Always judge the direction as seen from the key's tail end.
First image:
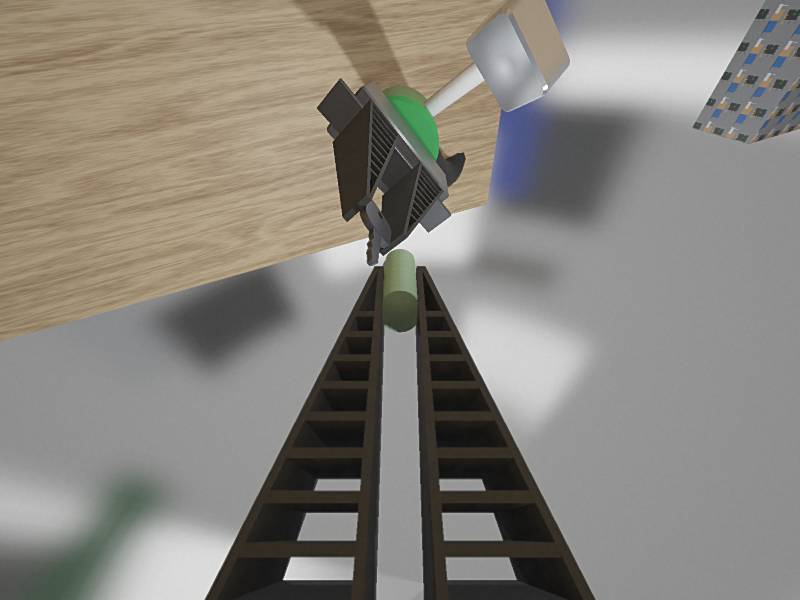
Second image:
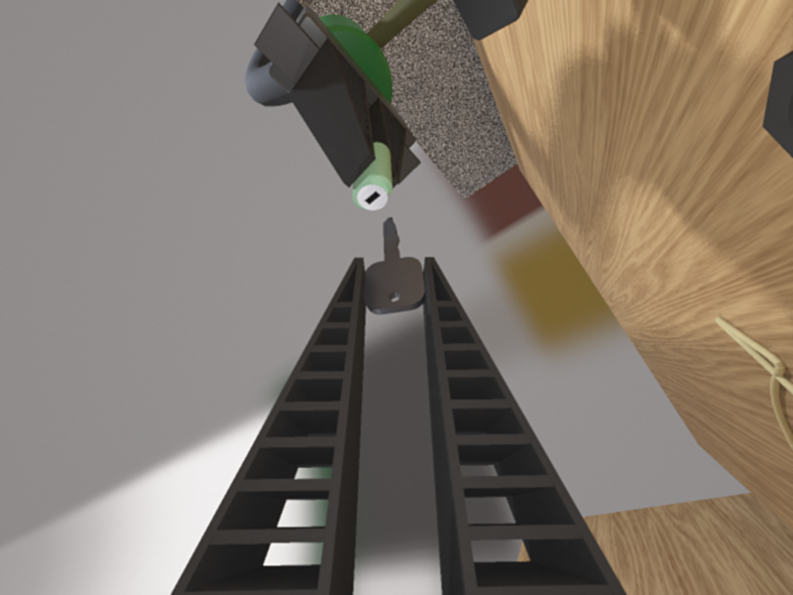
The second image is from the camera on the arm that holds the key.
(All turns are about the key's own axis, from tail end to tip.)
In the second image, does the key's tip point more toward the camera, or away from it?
away
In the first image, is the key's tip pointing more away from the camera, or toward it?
toward
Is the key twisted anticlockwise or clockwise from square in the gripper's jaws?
anticlockwise
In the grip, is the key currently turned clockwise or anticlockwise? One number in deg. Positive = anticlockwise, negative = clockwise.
11
